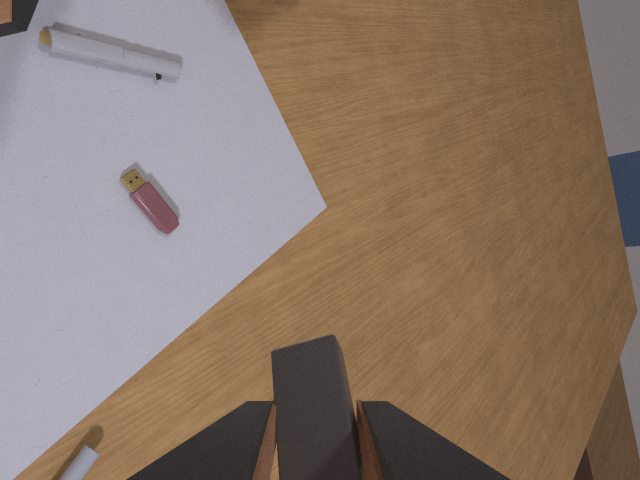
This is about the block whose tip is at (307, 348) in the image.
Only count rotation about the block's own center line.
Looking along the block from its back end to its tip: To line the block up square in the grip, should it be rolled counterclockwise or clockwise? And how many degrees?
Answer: 16° clockwise

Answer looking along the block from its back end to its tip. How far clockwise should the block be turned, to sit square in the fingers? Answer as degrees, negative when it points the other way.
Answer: 16

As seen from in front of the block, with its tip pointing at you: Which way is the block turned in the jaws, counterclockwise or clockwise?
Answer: Clockwise
